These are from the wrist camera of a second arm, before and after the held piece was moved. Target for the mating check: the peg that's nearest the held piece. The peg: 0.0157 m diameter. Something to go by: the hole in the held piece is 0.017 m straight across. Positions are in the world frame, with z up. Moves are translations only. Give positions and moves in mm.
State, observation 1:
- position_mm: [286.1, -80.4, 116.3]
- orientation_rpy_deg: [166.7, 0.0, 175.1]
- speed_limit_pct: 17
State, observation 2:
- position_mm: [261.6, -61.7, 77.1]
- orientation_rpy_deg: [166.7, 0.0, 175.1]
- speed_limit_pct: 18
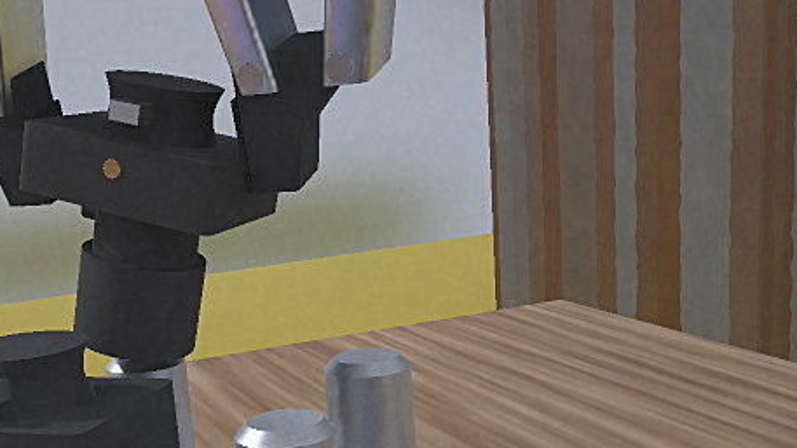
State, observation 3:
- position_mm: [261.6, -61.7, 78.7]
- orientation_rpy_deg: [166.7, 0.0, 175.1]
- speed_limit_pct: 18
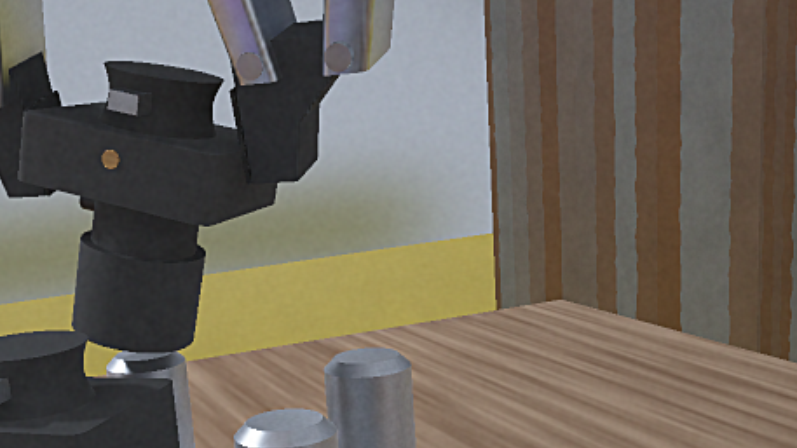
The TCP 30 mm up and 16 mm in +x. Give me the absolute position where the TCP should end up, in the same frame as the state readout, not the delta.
[277.6, -61.7, 108.7]
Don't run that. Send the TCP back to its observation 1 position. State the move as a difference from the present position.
[24.5, -18.7, 37.6]
